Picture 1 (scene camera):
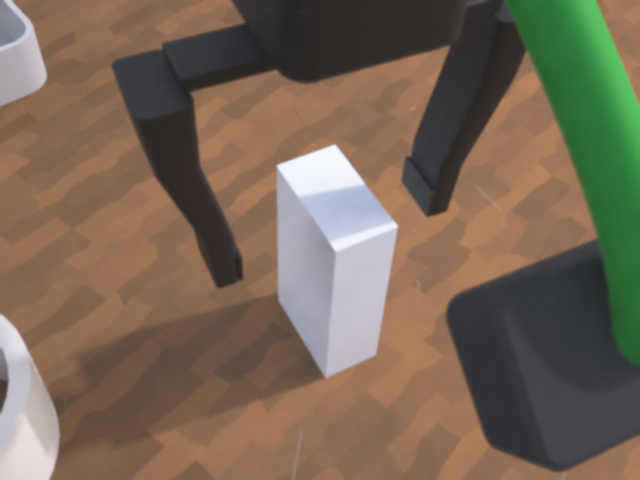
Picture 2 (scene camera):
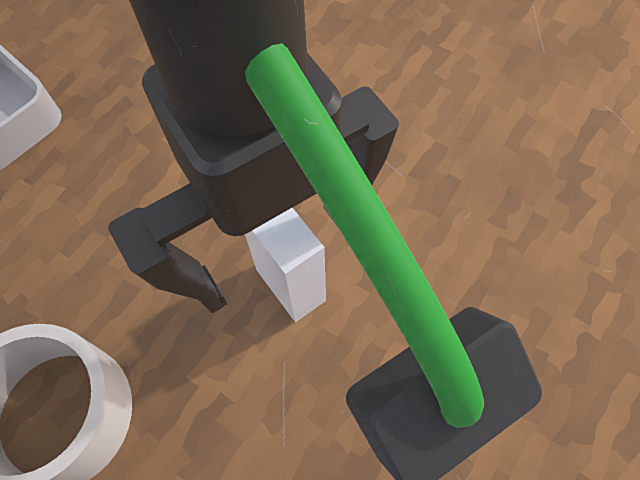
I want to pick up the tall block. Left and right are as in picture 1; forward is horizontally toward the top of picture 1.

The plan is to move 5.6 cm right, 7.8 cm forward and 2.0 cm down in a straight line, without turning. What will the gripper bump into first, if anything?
The tall block
